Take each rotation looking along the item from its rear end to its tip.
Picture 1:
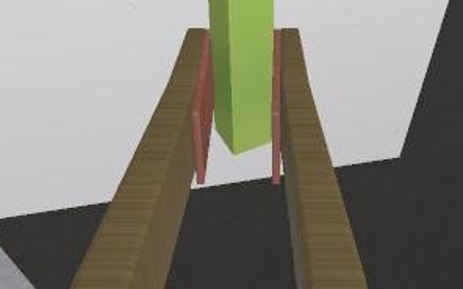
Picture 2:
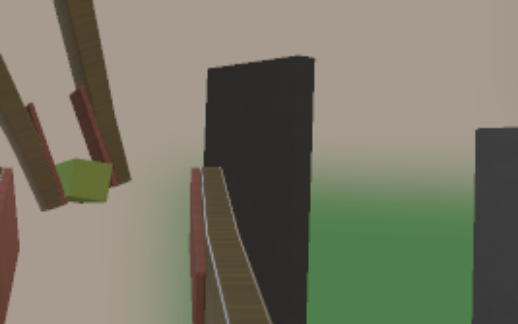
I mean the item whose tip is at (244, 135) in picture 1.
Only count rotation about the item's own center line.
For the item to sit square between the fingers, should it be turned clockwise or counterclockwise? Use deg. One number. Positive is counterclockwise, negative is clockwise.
-29

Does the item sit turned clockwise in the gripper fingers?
No

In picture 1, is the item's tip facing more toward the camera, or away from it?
Away

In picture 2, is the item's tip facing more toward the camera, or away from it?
Toward
